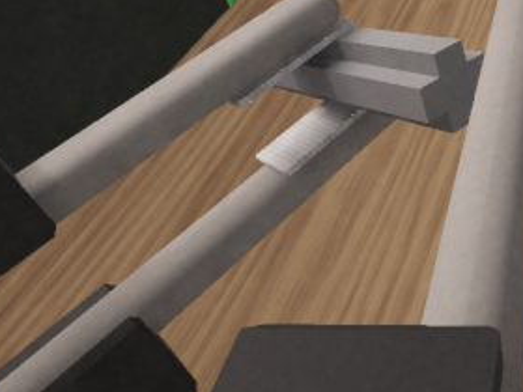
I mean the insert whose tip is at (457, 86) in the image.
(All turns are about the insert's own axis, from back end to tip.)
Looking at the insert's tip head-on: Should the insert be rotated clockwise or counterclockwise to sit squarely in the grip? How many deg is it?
14° counterclockwise
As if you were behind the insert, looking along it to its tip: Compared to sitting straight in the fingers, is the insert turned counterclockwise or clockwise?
counterclockwise
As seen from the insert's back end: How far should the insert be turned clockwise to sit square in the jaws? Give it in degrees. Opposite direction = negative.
14
